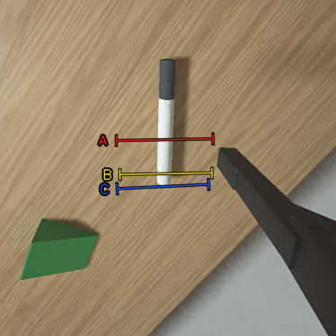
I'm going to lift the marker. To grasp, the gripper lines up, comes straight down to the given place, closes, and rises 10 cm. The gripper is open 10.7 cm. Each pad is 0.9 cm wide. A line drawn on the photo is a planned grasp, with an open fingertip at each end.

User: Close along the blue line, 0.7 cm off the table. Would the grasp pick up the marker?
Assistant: No
